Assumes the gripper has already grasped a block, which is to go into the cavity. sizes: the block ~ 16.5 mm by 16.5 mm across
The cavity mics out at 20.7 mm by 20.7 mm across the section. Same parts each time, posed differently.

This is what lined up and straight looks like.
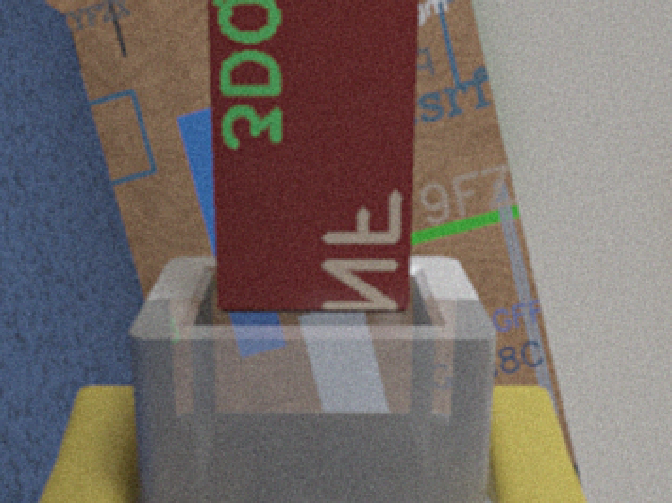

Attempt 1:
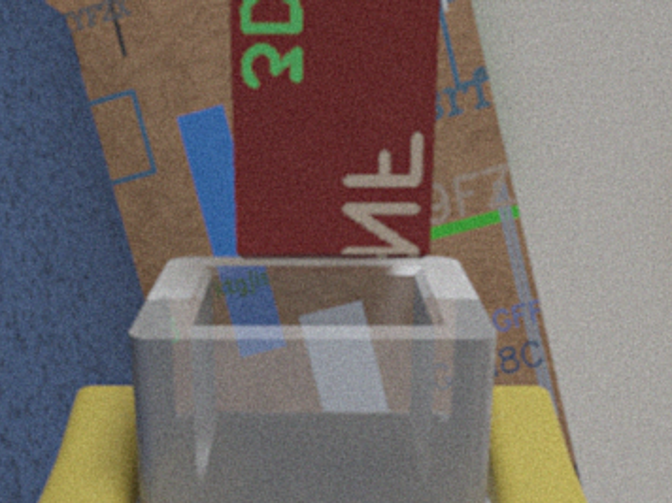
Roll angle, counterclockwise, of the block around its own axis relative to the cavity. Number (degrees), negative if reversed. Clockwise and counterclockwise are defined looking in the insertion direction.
0
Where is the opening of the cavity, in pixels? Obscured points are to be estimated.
x=313, y=292
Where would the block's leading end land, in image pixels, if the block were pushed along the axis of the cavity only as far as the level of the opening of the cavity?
x=331, y=291

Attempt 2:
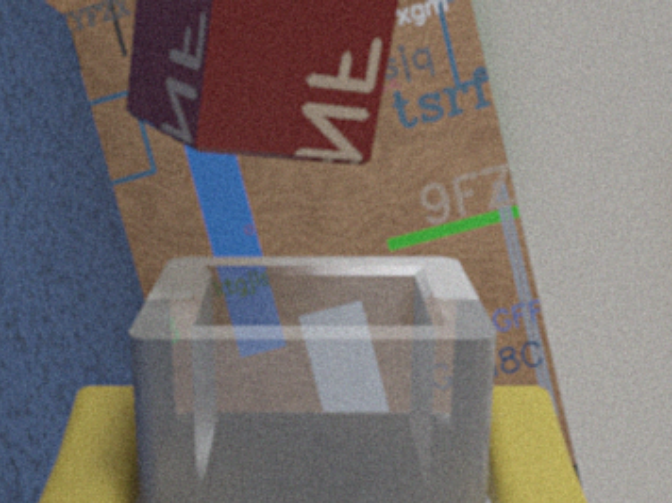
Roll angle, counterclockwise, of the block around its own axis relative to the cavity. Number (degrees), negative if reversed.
+29
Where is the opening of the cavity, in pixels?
x=313, y=292
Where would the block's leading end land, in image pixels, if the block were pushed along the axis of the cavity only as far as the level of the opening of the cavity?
x=247, y=290

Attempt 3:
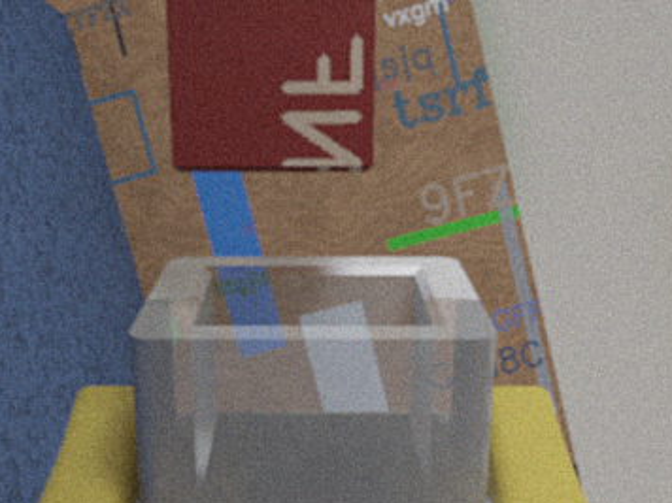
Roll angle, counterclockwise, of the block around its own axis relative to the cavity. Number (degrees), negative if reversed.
0
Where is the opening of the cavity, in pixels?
x=313, y=292
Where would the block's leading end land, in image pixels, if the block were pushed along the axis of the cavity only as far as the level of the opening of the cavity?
x=277, y=292

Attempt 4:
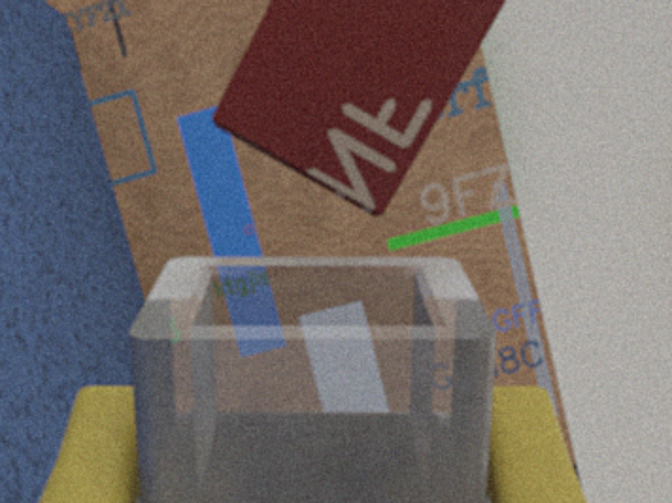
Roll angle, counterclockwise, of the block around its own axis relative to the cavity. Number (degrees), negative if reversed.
0
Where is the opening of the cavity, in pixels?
x=313, y=292
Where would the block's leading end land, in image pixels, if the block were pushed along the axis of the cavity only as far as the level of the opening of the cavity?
x=296, y=286

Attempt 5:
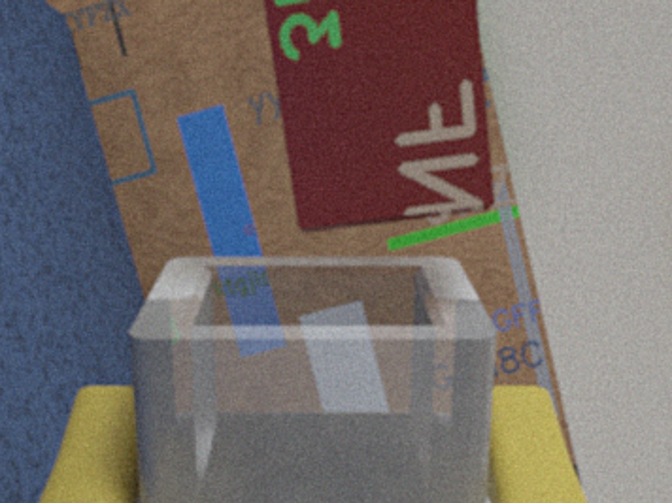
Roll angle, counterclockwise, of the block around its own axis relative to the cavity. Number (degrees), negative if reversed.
-8
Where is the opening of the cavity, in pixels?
x=313, y=292
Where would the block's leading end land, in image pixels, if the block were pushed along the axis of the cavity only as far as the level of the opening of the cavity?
x=398, y=292

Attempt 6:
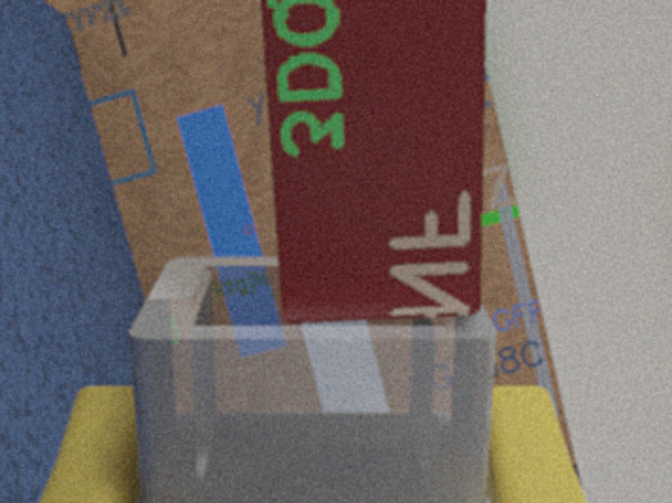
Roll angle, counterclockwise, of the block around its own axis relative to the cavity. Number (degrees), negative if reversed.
0
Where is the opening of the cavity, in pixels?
x=313, y=292
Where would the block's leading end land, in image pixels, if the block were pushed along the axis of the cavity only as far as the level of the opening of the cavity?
x=375, y=302
